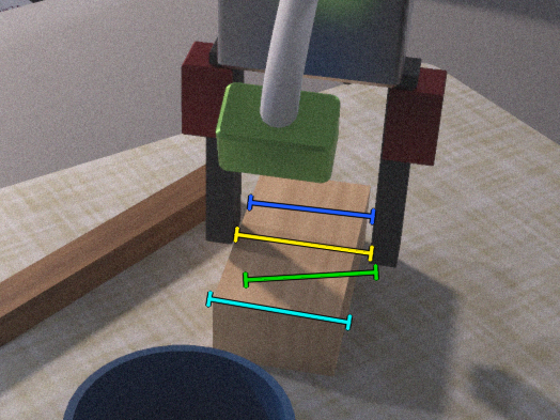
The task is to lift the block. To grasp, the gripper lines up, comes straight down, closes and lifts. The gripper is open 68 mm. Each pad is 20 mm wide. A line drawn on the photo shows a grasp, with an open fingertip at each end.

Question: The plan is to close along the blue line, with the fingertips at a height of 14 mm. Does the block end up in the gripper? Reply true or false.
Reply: true
